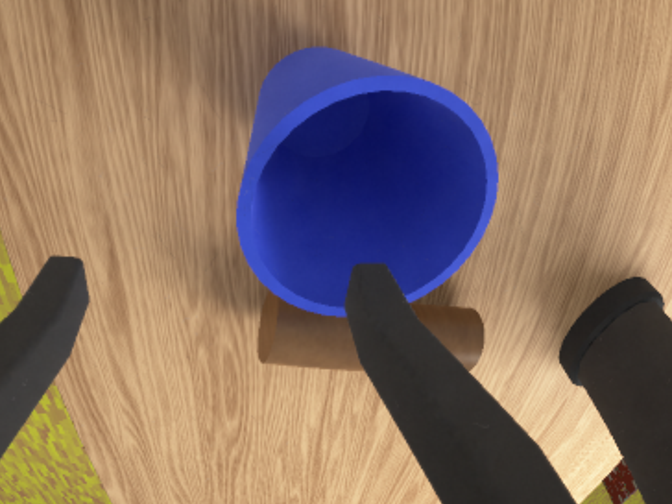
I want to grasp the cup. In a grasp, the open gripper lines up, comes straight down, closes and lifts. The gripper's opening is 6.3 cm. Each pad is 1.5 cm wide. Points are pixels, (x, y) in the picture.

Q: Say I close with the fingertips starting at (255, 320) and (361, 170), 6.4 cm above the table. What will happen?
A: It's held firmly, and lifts cleanly.
